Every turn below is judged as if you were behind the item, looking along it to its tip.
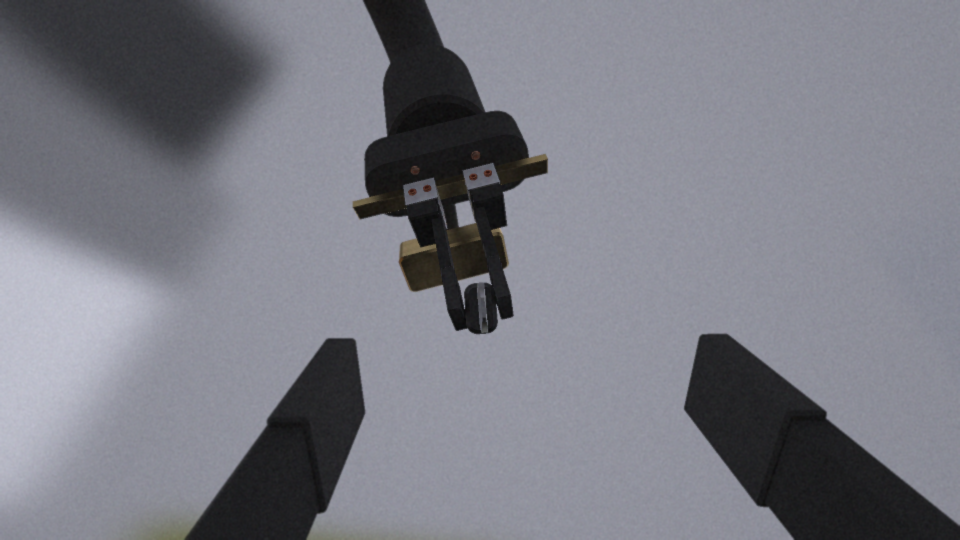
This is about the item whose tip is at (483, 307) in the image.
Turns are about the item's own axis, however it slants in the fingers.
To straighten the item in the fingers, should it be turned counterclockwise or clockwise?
Clockwise
